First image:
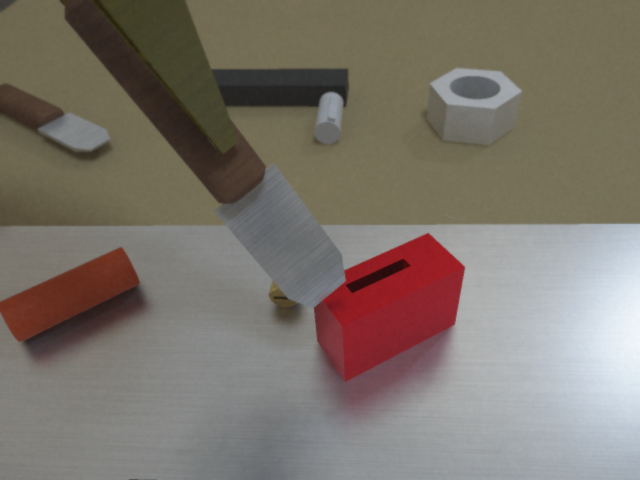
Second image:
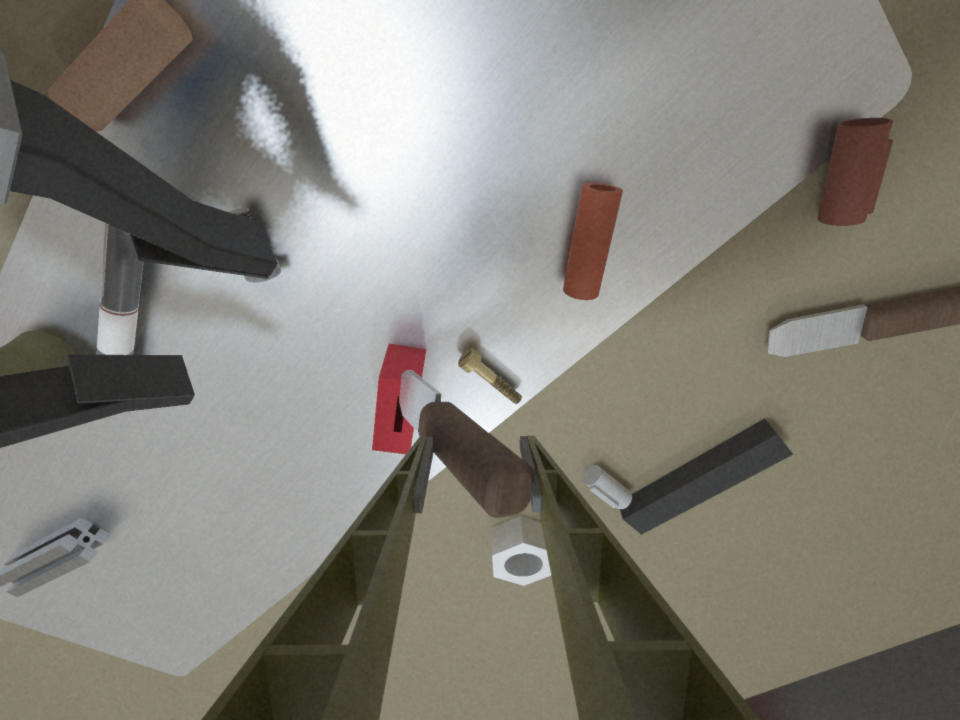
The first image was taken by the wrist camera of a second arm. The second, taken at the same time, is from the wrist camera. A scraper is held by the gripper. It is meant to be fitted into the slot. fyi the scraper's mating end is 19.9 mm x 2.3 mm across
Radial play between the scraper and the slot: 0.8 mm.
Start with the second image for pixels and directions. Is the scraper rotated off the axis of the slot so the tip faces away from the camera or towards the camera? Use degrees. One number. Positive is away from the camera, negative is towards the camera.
24
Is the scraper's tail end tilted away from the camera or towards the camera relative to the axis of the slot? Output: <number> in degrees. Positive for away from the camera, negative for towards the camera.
-24
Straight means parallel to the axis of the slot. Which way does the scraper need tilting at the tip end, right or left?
Right
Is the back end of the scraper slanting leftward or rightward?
It slants rightward.
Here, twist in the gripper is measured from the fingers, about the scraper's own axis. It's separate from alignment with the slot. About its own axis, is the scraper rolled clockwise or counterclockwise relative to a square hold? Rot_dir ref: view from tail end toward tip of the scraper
Clockwise
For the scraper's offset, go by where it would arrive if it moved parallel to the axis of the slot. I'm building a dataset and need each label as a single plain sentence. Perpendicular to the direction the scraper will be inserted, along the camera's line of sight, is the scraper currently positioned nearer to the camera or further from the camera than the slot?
It is positioned nearer to the camera.
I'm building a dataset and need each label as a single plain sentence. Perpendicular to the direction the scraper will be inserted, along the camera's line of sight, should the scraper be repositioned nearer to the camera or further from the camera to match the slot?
It should be repositioned further from the camera.
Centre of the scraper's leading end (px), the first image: (328, 293)
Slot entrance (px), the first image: (378, 275)
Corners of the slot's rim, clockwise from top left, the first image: (345, 285), (403, 258), (411, 266), (352, 293)
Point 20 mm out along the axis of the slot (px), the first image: (379, 227)
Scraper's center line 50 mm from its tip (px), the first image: (224, 161)
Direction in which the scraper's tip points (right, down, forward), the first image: [0.54, 0.71, 0.45]
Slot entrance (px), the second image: (399, 414)
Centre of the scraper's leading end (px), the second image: (401, 387)
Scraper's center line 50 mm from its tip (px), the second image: (444, 428)
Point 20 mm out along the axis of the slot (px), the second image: (393, 444)
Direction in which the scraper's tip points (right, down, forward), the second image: [-0.44, -0.23, 0.87]
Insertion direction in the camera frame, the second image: [-0.01, -0.54, 0.84]
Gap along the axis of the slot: 2.6 mm
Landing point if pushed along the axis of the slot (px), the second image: (402, 383)
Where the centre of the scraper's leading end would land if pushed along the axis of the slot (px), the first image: (329, 299)
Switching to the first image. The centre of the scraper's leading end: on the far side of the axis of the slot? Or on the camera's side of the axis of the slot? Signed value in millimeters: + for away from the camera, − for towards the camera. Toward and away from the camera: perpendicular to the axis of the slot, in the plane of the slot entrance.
-9.4
